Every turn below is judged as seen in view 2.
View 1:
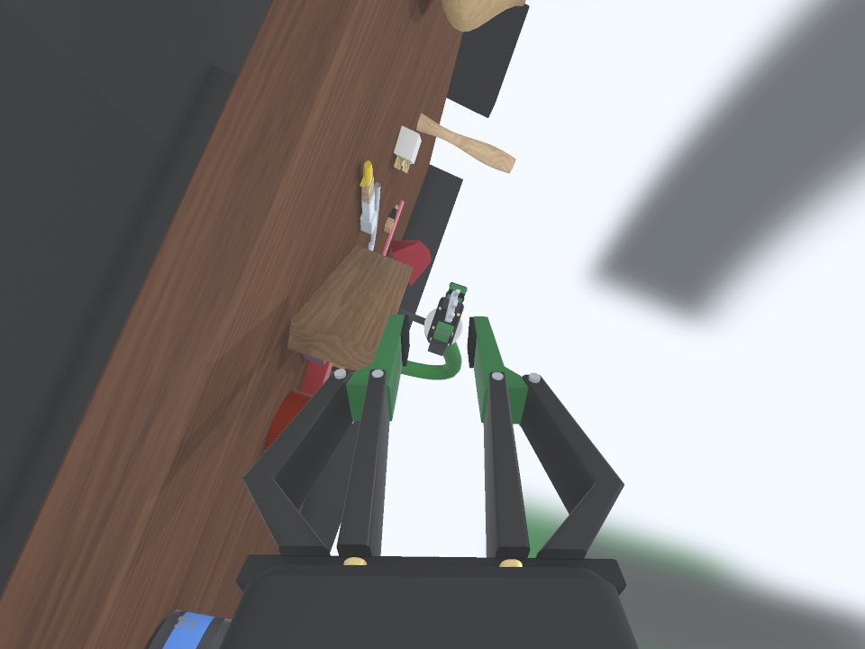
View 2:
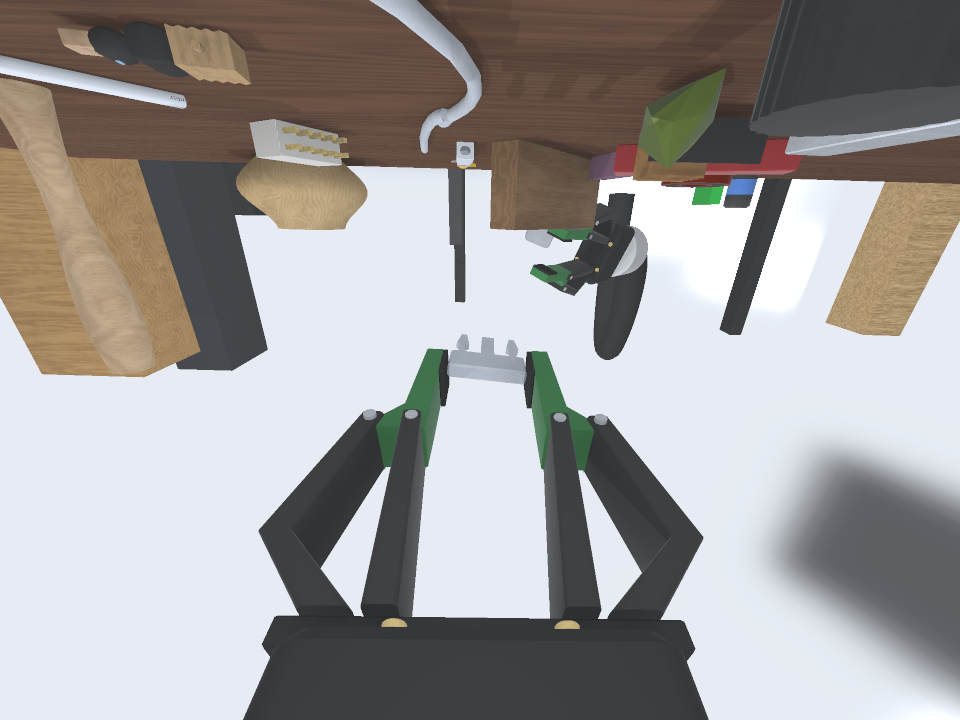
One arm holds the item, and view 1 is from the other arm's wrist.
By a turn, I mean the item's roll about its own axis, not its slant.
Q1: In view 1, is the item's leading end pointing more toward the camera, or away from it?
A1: Toward
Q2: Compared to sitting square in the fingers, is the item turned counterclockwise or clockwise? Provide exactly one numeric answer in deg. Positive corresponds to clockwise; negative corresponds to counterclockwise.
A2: 6
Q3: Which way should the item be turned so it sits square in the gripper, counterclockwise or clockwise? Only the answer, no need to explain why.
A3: Counterclockwise
